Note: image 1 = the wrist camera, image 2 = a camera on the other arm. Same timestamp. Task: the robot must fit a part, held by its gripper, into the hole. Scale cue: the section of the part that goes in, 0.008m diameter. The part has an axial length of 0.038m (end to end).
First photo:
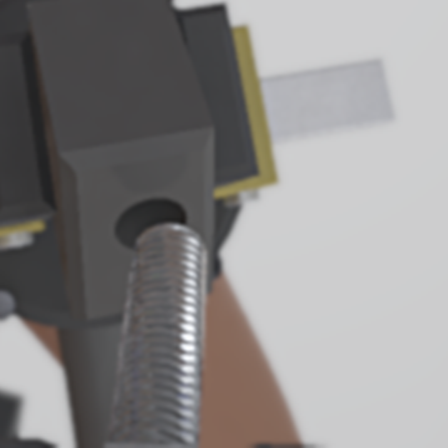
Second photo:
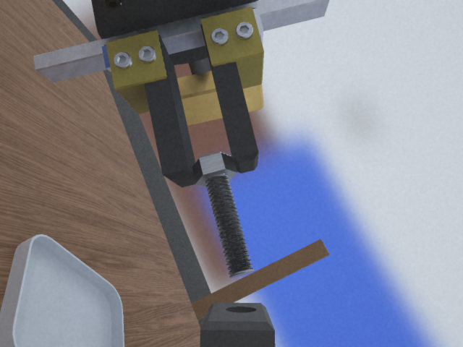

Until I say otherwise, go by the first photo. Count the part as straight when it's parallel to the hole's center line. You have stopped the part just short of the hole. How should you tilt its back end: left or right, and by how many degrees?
Right, 13.3°
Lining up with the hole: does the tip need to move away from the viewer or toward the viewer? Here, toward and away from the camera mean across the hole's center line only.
away
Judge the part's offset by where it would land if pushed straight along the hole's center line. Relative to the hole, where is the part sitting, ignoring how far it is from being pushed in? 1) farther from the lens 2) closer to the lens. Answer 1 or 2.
2
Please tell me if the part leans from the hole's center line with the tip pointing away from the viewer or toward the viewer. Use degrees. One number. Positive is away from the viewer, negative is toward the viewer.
+14.0
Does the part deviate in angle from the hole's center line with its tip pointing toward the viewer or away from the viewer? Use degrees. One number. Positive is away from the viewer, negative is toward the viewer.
+14.0
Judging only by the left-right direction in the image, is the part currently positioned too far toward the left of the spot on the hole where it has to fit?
No
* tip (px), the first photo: (169, 252)
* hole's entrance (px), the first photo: (151, 224)
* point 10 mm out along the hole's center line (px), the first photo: (170, 295)
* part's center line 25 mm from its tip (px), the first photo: (154, 438)
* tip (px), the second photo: (241, 274)
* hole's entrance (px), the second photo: (241, 309)
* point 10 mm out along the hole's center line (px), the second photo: (241, 272)
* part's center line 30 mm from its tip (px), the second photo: (217, 183)
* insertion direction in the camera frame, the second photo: [-0.01, 0.99, -0.16]
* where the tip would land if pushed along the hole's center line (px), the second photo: (241, 305)
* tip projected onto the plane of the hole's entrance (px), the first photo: (152, 190)
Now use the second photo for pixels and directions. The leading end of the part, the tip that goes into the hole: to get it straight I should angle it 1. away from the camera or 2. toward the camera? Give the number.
1
